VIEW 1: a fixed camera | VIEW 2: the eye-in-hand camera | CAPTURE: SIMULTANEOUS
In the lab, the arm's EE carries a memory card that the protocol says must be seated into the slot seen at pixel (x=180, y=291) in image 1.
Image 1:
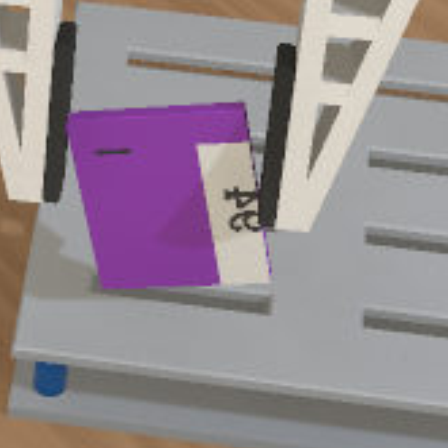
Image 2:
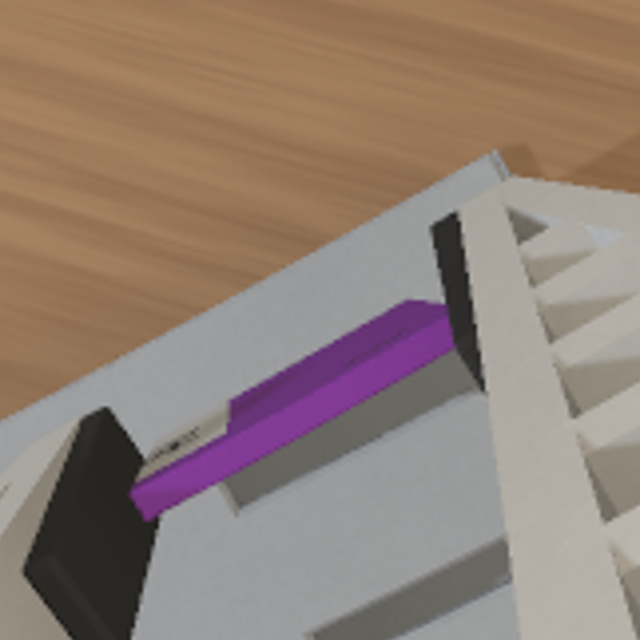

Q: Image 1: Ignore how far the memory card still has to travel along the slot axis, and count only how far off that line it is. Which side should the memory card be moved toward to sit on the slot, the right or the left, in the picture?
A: left
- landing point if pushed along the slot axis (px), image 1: [180, 327]
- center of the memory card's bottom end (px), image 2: [288, 380]
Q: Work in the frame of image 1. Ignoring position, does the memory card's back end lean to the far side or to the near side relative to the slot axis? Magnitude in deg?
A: 0°
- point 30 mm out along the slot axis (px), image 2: [296, 514]
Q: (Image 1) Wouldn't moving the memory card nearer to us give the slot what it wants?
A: No
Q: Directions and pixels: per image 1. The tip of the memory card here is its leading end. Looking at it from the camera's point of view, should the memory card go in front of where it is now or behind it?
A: behind
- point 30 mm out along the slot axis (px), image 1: [199, 140]
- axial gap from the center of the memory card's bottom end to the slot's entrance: 9.3 mm
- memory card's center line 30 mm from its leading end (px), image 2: [303, 413]
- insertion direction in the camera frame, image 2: [0.21, 0.05, 0.98]
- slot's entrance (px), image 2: [351, 429]
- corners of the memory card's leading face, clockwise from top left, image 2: [156, 439], [407, 298], [419, 320], [168, 461]
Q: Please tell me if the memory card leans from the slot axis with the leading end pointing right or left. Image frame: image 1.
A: right
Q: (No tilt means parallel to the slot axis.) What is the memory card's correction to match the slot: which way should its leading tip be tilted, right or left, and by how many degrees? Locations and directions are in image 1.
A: Left, 13 degrees
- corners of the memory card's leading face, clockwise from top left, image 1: [103, 280], [271, 273], [271, 284], [102, 290]
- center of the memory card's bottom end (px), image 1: [186, 282]
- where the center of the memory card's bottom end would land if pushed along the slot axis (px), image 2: [306, 363]
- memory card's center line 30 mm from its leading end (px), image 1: [156, 122]
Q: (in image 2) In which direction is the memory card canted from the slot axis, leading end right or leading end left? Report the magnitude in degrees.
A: left, 11°
